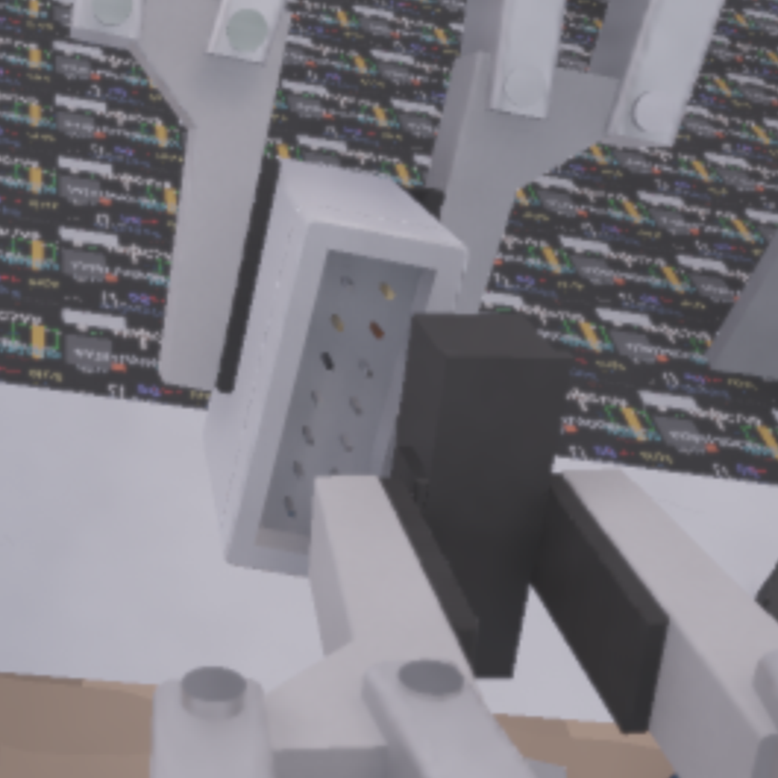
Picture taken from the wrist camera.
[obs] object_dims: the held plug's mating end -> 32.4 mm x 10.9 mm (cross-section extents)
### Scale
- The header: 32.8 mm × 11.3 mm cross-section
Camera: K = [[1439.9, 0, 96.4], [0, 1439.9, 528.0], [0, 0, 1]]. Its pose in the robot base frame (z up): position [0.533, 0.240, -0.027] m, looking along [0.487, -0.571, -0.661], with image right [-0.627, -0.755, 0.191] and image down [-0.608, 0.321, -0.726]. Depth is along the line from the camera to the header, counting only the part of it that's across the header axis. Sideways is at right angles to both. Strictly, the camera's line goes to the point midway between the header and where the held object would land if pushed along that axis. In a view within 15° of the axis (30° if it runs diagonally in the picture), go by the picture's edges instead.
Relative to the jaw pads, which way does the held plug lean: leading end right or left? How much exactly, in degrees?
0°

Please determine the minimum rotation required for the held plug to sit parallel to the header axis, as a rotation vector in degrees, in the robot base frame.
[2, 4, -3]

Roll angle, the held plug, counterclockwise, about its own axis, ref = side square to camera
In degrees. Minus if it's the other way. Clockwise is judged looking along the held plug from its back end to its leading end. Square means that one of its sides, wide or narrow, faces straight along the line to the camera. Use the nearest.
-35

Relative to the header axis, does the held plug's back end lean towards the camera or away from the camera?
Away

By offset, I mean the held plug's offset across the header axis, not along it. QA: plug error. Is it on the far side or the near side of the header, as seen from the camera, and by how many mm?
Far side, 9.0 mm

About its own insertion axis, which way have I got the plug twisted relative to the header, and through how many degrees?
Counterclockwise, through 9 degrees.

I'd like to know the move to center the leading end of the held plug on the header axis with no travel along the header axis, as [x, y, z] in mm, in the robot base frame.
[8.1, 7.4, 2.0]

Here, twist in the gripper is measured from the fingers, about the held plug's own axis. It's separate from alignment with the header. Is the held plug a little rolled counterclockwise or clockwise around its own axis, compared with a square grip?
Clockwise

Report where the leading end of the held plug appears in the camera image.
[443, 463]

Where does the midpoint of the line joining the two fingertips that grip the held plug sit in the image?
[463, 525]

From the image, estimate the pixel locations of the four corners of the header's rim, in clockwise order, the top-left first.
[328, 248], [437, 269], [354, 563], [253, 545]

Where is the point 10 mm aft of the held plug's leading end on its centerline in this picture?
[469, 506]

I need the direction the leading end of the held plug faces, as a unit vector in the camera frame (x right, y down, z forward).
[-0.03, -0.46, 0.89]

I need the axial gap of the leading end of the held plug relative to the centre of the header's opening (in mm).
3.4 mm

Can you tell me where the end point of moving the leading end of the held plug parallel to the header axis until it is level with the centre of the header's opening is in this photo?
[436, 452]

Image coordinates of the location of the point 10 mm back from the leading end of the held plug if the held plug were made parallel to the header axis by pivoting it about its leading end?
[465, 498]
